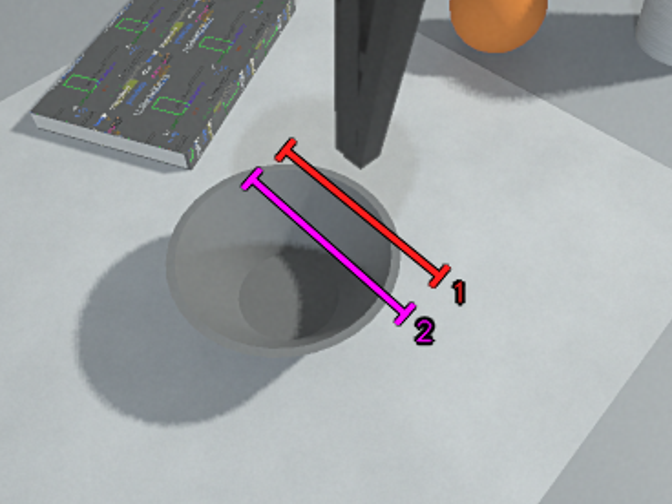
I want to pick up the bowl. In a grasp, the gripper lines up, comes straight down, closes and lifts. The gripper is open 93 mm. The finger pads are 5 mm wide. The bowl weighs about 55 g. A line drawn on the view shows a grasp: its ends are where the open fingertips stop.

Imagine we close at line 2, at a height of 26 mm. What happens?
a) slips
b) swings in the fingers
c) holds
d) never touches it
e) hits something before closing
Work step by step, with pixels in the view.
Open fingertips: (251, 178) and (405, 313)
Way in: clear.
The fingers overlap it by 11 mm from their tips.
Width at the pads: 82 mm
Once gripped, the pads press on it about 15° from head-on.
Weight: about 55 g
Center of mass: (286, 278), 20 mm horizontally from the middle of where it's gripped
The pads can hold that.
Answer: c
